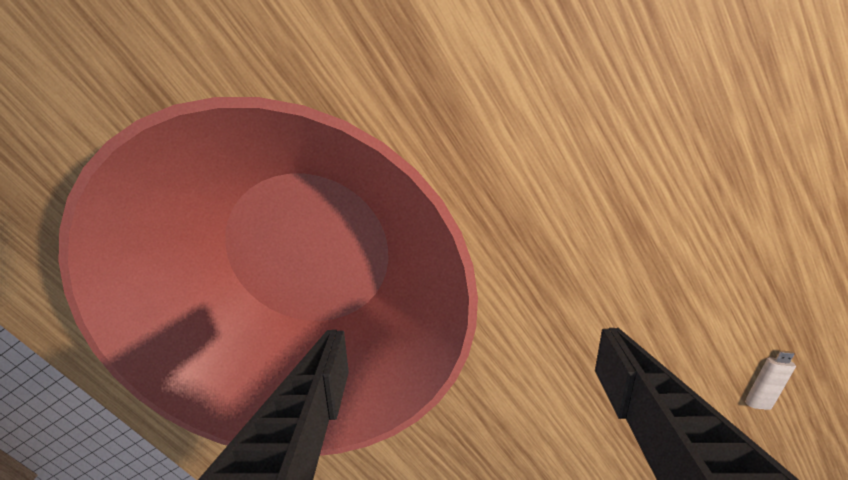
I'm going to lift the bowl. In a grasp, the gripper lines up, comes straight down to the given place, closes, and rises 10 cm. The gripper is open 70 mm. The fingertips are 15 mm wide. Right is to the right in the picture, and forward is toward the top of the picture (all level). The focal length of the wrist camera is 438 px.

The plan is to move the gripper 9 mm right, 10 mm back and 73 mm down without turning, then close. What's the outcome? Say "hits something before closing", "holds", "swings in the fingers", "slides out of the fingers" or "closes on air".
swings in the fingers

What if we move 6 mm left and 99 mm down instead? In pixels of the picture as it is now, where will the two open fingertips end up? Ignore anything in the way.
[369, 221] and [514, 220]

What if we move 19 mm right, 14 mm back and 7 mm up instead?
[413, 406] and [666, 405]

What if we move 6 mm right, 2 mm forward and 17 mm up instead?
[359, 389] and [649, 387]

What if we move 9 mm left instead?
[315, 350] and [565, 349]

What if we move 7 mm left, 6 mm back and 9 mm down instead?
[330, 348] and [559, 347]

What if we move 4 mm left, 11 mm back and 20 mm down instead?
[348, 340] and [560, 339]

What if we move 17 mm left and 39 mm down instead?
[319, 282] and [513, 280]
